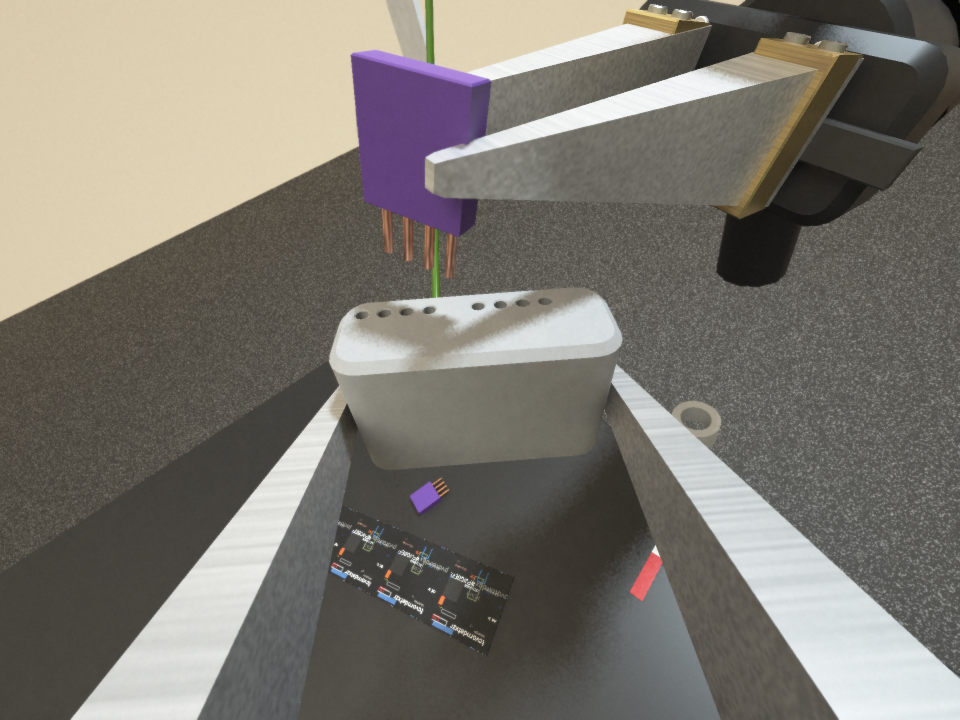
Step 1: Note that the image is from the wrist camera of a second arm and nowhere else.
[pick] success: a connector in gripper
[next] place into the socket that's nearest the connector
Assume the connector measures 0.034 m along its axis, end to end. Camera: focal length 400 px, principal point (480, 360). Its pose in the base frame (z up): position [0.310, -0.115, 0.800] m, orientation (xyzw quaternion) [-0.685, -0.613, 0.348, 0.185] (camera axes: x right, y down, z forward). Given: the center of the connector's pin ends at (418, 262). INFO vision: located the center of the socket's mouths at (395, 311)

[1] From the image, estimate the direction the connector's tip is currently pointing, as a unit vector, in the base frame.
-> [-0.01, -0.36, -0.93]
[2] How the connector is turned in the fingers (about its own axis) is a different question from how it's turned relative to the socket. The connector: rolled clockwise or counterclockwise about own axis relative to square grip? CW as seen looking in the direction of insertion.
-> counterclockwise
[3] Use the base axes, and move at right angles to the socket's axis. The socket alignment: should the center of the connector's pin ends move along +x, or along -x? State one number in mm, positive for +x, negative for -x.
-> 2.7
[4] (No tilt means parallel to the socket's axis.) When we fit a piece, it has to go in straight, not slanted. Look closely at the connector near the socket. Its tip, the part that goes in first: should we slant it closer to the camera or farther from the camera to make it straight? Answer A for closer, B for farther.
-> A
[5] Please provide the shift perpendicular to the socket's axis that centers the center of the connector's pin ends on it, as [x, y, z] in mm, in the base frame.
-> [2.7, -6.5, 1.4]
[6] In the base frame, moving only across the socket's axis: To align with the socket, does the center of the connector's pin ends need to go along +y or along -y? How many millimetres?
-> 6.5 mm -y
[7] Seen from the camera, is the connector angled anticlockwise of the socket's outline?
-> No
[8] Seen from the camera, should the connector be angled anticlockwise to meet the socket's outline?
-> Yes
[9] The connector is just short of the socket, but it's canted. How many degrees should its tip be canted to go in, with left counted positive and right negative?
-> -9°
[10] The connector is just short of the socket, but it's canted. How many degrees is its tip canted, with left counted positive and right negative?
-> +9°
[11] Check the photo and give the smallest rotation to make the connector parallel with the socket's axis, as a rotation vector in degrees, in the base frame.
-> [9, -2, 1]
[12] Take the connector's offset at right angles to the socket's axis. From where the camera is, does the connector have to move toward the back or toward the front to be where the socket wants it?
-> front
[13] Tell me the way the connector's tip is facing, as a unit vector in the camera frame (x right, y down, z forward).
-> [-0.12, 0.70, 0.71]
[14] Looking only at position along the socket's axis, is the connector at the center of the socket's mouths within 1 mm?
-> no
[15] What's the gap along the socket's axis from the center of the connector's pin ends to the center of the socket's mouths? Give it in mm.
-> 10.5 mm
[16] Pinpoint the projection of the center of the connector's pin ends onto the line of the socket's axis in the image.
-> (385, 271)
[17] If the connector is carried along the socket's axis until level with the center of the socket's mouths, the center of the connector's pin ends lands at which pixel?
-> (425, 303)
